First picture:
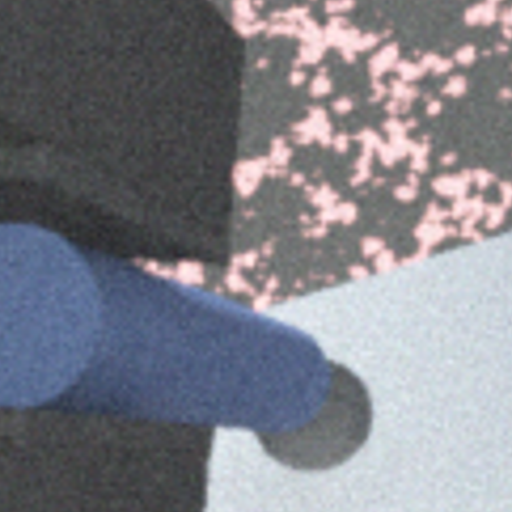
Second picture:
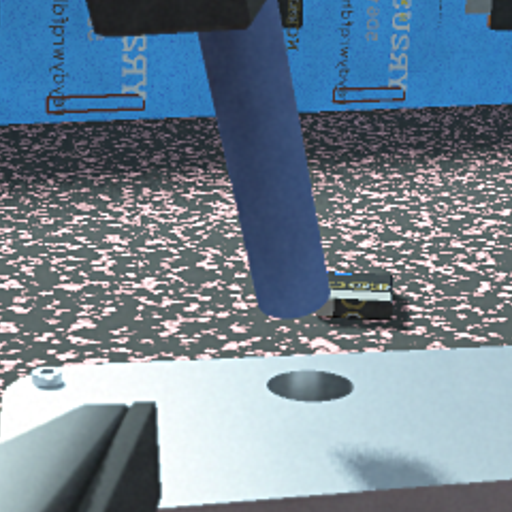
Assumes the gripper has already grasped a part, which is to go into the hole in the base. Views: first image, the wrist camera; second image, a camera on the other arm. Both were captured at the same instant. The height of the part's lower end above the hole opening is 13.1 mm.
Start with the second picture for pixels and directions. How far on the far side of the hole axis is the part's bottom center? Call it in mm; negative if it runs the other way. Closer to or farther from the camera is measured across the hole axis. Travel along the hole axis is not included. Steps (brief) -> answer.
The second picture: bottom at [294, 296], hole at [310, 385]
The first picture: bottom at [276, 378], hole at [312, 413]
Let g be the gap along the axis, d the offset away from the second picture's camera, and s the offset to the right in the second picture
s ≈ -2.7 mm
In the second picture it looks 11.7 mm out along the axis: 0.93 g + 0.36 d = 11.7
In the first picture it looks 3.6 mm out along the axis: 0.36 g + 0.93 d - 0.04 s = 3.6
Solving: g = 13.1 mm, d = -1.3 mm
So: -1.3

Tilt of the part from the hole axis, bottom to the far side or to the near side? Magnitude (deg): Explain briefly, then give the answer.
If it were straight, the part would be seen about 73° from end-on
It's seen about 56° from end-on
Its back end leans 73 - 56 = 17° to the near side, so its bottom points to the far side
So: Far side, 17°

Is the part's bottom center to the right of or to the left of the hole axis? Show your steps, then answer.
Bottom at [294, 296], hole at [310, 385]
Gap along the axis ≈ 13.1 mm
Pushed straight in, it lands at [290, 388]
Its miss has a component of 19.6 px left
Scale that way ≈ 7.28 px/mm
Offset = 19.6 / 7.28 = 2.7 mm
So: Left

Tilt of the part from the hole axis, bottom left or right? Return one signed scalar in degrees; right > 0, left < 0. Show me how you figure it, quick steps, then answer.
Bottom at [294, 296]
30 mm back along its center line: [253, 95]
If it were straight, that would be at [302, 73]
The difference has a component of 46.1 px left
At about 8.03 px/mm, that's 46.1 / 8.03 = 5.7 mm
Its back end leans asin(5.7 / 30) = 11° that way, so its bottom points right
So: 11

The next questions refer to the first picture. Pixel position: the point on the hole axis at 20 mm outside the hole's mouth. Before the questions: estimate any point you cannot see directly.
[300, 330]

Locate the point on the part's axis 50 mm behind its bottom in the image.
[79, 331]

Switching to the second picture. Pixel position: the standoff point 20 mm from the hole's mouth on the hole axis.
[316, 245]

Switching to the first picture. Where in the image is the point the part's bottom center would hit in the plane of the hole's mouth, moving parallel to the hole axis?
[286, 428]
